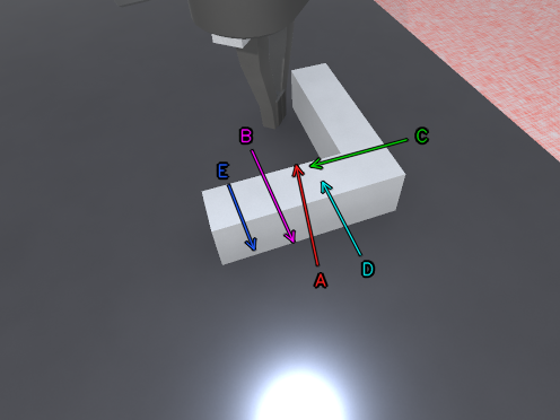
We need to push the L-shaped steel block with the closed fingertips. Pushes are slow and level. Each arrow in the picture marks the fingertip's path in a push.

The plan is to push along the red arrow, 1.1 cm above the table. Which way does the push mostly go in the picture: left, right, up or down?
up

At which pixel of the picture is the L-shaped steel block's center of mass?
(318, 161)

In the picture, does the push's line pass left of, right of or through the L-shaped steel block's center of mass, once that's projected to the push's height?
Left of it

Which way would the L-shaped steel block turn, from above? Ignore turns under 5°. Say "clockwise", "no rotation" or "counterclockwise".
clockwise
